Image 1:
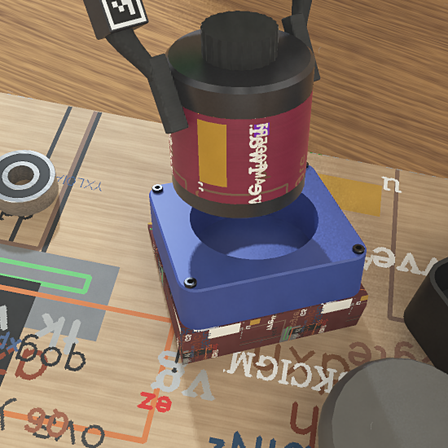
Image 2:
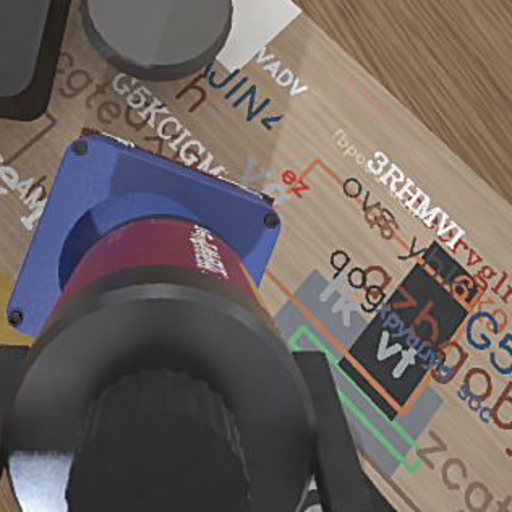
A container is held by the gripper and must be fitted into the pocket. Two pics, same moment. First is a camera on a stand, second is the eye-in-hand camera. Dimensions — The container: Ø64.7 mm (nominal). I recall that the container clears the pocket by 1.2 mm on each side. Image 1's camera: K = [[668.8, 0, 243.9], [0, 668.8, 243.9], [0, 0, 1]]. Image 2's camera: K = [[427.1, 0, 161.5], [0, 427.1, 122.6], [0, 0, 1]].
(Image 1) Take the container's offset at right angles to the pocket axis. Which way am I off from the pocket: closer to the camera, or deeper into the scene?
Closer to the camera.
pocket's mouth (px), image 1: (254, 216)
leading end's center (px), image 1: (238, 180)
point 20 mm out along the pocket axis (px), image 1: (255, 184)
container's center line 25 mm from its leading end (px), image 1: (238, 136)
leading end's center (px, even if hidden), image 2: (161, 302)
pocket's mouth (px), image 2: (138, 272)
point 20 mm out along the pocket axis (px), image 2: (135, 292)
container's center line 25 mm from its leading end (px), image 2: (160, 340)
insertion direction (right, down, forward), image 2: [0.01, -0.02, 1.00]
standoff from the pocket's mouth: 26.6 mm
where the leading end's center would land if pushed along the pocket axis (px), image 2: (161, 274)
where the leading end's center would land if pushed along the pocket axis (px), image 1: (238, 222)
